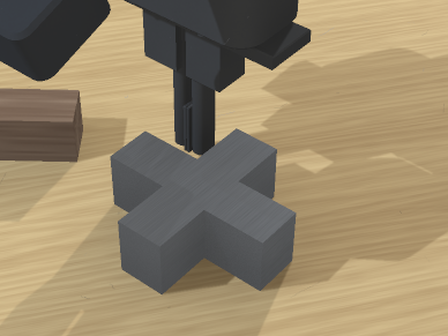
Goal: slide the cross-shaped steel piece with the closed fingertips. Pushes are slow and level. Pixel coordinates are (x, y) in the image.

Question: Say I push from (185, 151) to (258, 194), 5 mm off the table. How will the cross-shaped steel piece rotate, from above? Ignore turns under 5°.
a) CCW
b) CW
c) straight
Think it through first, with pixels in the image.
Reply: In the image, it goes mostly right.
The center of mass is at (200, 208). Projected to the push's height, it's at (200, 222).
The push's line passes above the center of mass.
Pushing right, above the center of mass, turns it clockwise.
Answer: b
